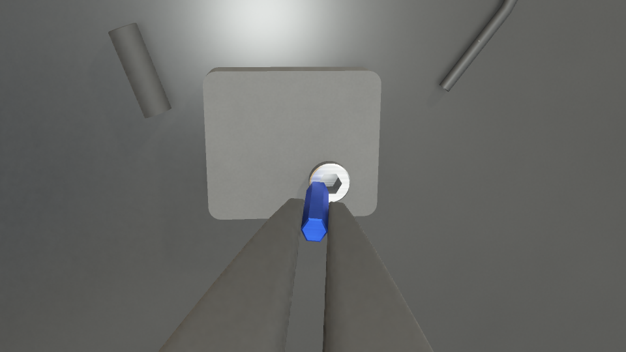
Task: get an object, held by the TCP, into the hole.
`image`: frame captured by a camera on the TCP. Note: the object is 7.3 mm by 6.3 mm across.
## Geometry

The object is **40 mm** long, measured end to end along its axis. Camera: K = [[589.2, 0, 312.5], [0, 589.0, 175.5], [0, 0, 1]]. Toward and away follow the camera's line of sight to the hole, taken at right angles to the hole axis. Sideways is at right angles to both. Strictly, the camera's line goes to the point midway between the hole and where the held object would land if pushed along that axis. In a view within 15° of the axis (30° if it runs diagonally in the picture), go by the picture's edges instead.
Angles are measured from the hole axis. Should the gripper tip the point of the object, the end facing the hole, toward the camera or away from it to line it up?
Toward the camera

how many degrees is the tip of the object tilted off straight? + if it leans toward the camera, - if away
-4°

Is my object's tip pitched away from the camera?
Yes.

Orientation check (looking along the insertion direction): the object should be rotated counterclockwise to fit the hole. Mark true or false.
True

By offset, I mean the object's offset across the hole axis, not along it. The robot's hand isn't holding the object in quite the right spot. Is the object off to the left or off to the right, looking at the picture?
It's off to the left.

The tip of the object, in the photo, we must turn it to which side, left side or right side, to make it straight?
left
